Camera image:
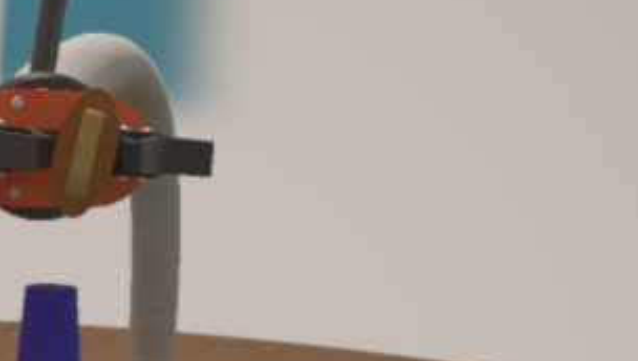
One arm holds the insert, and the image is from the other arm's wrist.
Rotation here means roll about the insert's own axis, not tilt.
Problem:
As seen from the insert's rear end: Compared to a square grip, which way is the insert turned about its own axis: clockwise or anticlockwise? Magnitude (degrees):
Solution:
anticlockwise, 10.1°

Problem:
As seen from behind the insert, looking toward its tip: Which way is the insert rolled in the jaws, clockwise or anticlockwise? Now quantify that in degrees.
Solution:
anticlockwise, 10.1°

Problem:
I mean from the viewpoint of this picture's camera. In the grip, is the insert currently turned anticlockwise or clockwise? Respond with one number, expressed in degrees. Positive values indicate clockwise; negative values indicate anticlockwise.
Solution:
10.1

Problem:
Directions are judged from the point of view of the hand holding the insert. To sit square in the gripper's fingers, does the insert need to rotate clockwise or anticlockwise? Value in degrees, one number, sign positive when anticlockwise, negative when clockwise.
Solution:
-10.1
